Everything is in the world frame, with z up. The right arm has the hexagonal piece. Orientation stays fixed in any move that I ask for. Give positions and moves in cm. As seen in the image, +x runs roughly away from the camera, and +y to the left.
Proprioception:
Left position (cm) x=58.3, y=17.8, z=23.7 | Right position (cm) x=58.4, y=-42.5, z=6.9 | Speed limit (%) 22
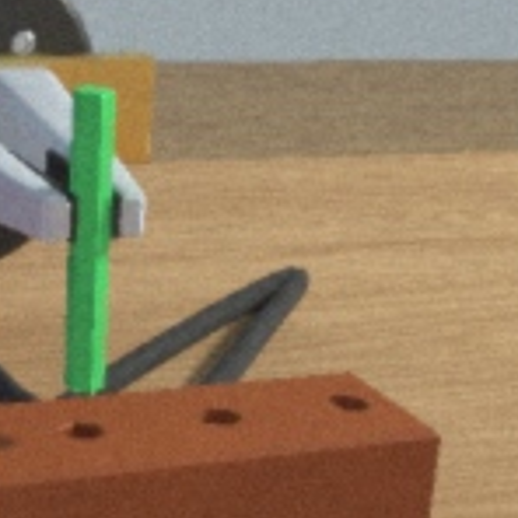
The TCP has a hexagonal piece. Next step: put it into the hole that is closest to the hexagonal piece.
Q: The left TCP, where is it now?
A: x=58.3, y=17.8, z=23.7

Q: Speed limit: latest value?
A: 22%
